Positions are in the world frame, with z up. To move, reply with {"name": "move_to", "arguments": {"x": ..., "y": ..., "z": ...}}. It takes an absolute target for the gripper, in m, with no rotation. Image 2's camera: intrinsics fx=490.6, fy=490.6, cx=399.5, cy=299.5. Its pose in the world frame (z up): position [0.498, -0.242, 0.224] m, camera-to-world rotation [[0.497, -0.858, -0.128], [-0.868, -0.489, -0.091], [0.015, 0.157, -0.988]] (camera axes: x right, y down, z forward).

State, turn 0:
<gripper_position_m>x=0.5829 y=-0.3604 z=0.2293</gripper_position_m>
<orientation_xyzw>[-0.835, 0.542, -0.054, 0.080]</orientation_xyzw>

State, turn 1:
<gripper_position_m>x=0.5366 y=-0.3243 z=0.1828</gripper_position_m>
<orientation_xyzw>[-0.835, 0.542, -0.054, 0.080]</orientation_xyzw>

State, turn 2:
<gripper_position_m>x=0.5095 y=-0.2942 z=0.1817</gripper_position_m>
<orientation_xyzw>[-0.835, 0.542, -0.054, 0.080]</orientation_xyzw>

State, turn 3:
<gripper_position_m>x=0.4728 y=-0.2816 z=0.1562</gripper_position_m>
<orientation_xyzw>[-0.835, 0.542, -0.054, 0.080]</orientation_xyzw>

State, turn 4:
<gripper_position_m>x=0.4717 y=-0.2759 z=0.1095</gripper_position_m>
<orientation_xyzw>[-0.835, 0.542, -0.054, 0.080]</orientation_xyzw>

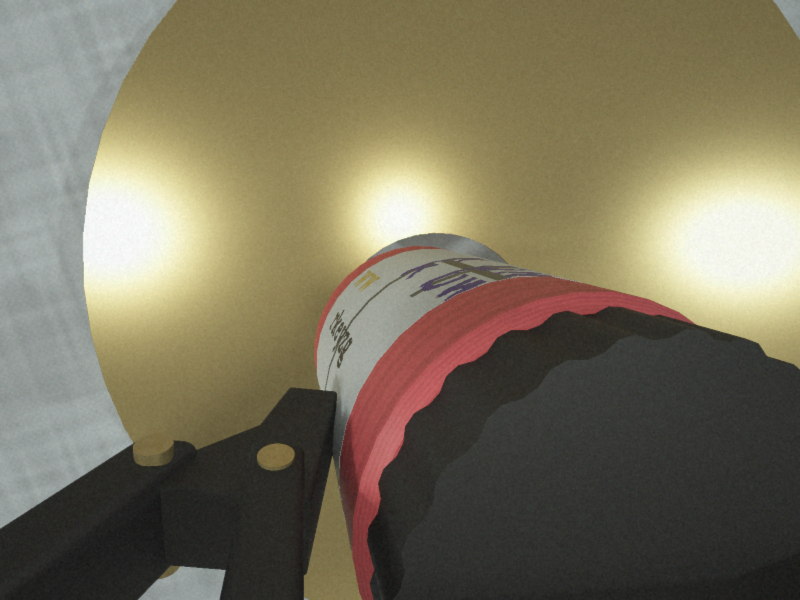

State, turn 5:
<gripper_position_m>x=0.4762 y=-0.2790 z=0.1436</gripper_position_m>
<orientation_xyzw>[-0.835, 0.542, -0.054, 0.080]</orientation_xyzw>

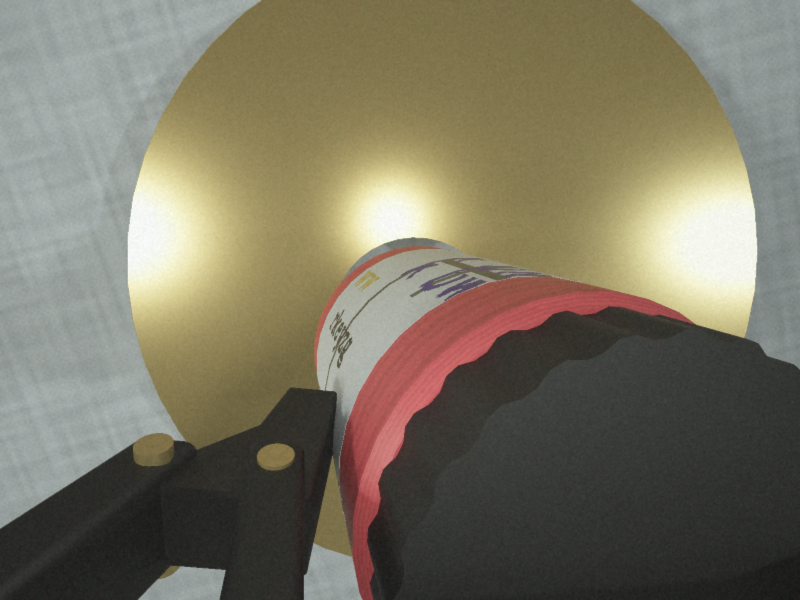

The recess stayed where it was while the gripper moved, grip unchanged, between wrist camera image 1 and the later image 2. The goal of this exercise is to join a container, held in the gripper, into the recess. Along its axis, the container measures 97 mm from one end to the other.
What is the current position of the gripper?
x=0.4762 y=-0.2790 z=0.1436

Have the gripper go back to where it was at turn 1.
{"name": "move_to", "arguments": {"x": 0.5366, "y": -0.3243, "z": 0.1828}}

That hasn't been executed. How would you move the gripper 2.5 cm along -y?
{"name": "move_to", "arguments": {"x": 0.4762, "y": -0.3040, "z": 0.1436}}

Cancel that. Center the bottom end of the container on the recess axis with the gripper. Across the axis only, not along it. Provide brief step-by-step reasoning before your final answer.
Now at x=0.4762 y=-0.2790 z=0.1436
Move by x=0.0007 y=-0.0012 z=0.0000
x: 0.4762 + 0.0007 = 0.4769
y: -0.2790 - 0.0012 = -0.2802
z: 0.1436 + 0.0000 = 0.1436
Answer: {"name": "move_to", "arguments": {"x": 0.4769, "y": -0.2802, "z": 0.1436}}
